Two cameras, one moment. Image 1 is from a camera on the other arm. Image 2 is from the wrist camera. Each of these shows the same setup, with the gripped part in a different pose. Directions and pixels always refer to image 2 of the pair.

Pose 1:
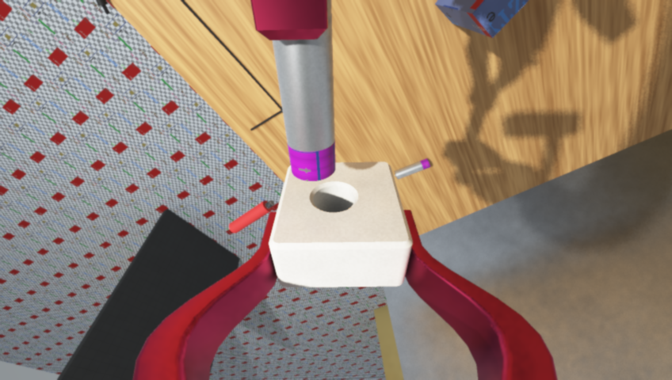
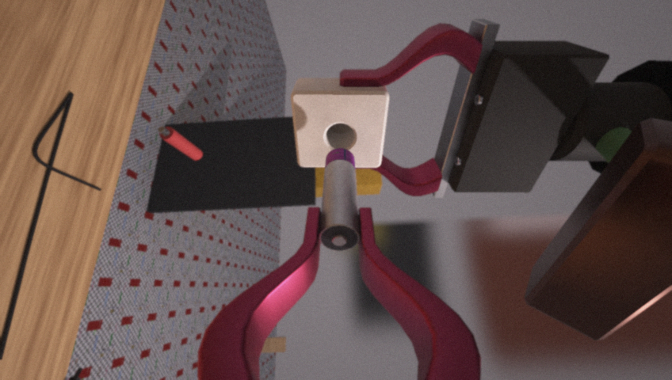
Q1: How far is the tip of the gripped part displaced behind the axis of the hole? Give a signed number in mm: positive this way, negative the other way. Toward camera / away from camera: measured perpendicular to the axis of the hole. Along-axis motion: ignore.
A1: 6.3

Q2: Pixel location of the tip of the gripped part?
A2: (340, 160)

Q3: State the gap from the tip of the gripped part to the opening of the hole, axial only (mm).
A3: 11.4 mm

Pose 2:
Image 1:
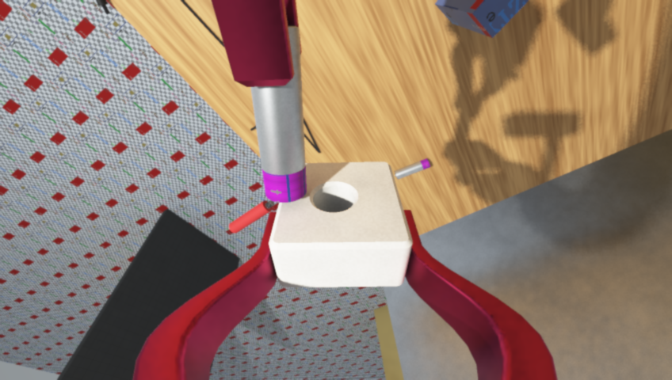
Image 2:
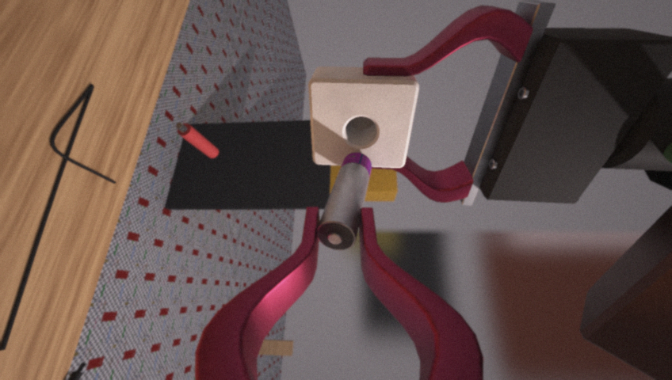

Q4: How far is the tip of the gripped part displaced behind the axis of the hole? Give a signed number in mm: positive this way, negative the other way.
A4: 16.6

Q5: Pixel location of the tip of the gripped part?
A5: (357, 164)

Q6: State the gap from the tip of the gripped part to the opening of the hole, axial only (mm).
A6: 1.3 mm
